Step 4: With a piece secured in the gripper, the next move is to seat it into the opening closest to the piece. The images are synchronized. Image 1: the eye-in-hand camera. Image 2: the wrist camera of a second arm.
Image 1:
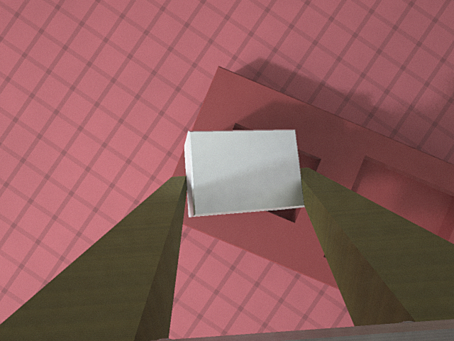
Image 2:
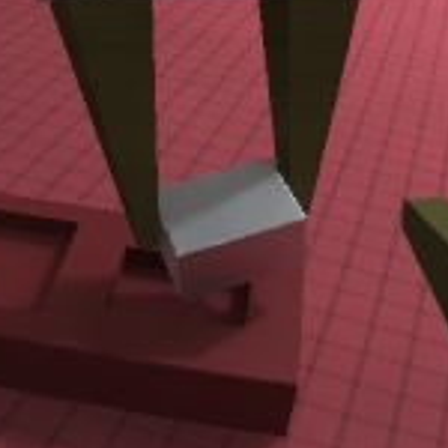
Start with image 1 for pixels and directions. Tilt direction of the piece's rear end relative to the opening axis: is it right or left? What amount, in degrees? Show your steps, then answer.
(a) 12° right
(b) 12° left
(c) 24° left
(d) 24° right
Leading end at [233, 178]
20 mm back along its center line: [244, 171]
If it were straight, that would be at [235, 179]
The difference has a component of 9.4 px right
At about 2.32 px/mm, that's 9.4 / 2.32 = 4.1 mm
Its rear end leans asin(4.1 / 20) = 12° that way, so its leading end points left
Answer: a
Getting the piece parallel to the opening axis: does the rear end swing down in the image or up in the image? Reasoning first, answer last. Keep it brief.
Leading end at [233, 178]
20 mm back along its center line: [244, 171]
If it were straight, that would be at [235, 179]
The difference has a component of 7.6 px up in the image
At about 2.32 px/mm, that's 7.6 / 2.32 = 3.3 mm
Its rear end leans asin(3.3 / 20) = 9° that way, so its leading end points down in the image
Answer: down
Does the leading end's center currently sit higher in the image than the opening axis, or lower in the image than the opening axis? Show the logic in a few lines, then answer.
Leading end at [233, 178], opening at [265, 172]
Gap along the axis ≈ 11.6 mm
Pushed straight in, it lands at [233, 178]
Its miss has a component of 5.2 px down in the image
Scale that way ≈ 1.85 px/mm
Offset = 5.2 / 1.85 = 2.8 mm
Answer: lower
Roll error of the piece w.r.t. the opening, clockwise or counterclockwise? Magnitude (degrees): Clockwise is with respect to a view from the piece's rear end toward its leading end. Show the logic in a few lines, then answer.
Across its leading end, its midline runs from [230, 146] to [236, 211]
Matched to the opening, that would run from [245, 149] to [221, 209]
So it's rolled about 26° counterclockwise
Answer: counterclockwise, 26°
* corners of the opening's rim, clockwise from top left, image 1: [235, 122], [321, 158], [294, 223], [208, 187]
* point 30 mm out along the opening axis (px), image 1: [274, 172]
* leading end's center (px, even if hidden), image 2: [227, 252]
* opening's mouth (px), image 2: [182, 285]
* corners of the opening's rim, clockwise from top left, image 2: [125, 245], [253, 265], [244, 328], [105, 305]
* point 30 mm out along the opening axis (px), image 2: [189, 218]
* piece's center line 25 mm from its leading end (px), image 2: [225, 204]
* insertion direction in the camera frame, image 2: [-0.07, 0.83, 0.55]
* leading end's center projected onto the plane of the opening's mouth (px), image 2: [224, 276]
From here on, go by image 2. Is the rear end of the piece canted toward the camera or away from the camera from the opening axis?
toward
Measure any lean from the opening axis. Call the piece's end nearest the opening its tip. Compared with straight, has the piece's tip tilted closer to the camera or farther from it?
Farther from the camera.
